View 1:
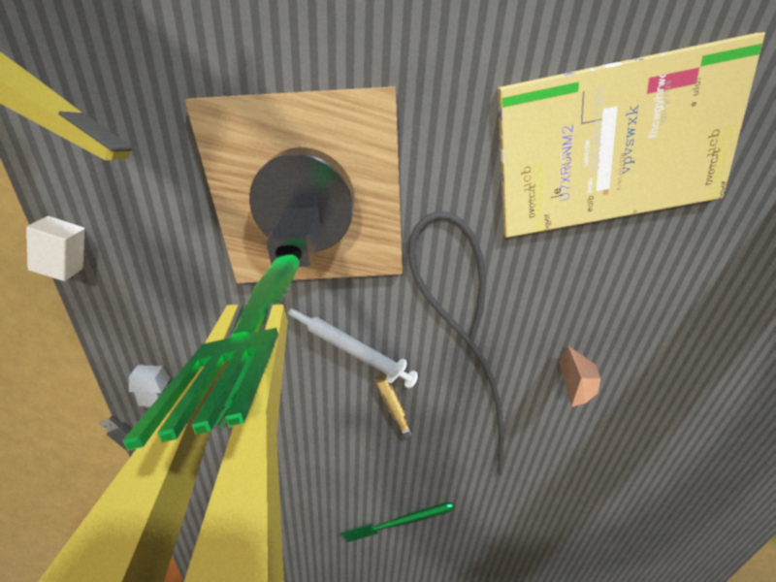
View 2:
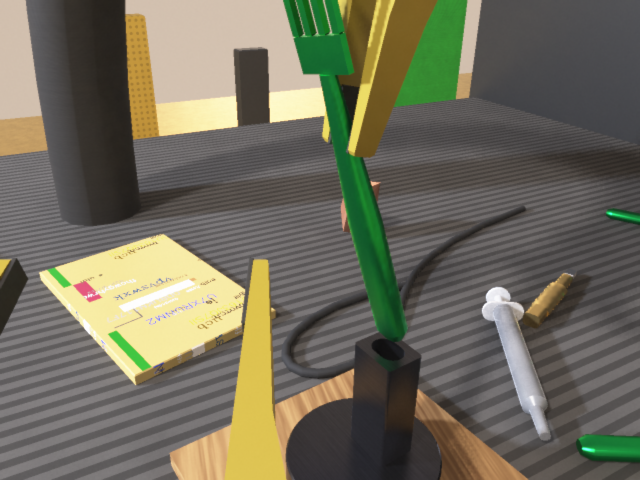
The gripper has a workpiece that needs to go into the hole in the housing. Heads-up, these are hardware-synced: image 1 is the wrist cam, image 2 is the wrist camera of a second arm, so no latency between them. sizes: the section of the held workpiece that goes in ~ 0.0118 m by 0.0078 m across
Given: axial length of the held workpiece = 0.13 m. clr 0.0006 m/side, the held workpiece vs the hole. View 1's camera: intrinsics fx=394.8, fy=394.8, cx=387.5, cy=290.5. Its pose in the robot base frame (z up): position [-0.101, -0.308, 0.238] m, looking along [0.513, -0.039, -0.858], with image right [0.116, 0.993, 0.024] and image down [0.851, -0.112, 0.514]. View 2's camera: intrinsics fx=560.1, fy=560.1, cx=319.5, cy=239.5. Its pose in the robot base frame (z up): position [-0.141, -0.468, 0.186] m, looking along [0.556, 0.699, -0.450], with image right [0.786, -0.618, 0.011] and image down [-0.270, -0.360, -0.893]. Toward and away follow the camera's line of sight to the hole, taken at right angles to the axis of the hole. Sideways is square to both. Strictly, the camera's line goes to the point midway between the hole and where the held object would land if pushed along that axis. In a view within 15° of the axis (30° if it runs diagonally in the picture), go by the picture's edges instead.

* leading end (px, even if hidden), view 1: [287, 262]
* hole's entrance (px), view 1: [288, 253]
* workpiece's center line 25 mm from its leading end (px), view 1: [279, 275]
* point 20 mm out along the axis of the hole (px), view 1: [279, 273]
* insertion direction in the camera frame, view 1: [-0.02, -0.51, 0.86]
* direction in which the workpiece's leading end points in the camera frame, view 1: [-0.12, -0.28, 0.95]
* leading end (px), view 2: [394, 336]
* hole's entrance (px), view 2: [387, 349]
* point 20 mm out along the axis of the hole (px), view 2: [391, 300]
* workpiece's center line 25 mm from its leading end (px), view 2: [379, 277]
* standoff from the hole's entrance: 0.46 cm
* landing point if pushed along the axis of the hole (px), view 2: [393, 347]
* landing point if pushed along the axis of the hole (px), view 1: [289, 258]
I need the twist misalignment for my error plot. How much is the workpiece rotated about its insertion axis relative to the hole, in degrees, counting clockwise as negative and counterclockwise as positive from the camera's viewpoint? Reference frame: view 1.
7°
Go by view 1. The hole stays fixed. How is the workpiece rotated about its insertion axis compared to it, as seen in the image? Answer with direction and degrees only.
counterclockwise 7 degrees
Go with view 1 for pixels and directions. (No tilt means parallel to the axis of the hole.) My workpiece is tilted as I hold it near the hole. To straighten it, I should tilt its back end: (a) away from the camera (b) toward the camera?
a
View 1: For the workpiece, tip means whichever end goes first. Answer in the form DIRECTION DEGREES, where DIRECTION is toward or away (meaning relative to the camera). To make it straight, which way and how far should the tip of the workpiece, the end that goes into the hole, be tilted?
toward 16
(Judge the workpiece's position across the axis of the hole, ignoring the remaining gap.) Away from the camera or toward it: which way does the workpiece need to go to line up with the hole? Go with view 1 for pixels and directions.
toward
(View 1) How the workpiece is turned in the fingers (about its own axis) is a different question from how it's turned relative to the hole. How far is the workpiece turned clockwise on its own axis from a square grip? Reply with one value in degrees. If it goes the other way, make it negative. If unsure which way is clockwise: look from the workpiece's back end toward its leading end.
-11
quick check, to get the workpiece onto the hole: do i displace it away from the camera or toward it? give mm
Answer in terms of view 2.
toward the camera, 1.6 mm
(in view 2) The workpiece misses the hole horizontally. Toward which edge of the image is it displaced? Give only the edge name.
right
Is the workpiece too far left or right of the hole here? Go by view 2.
right
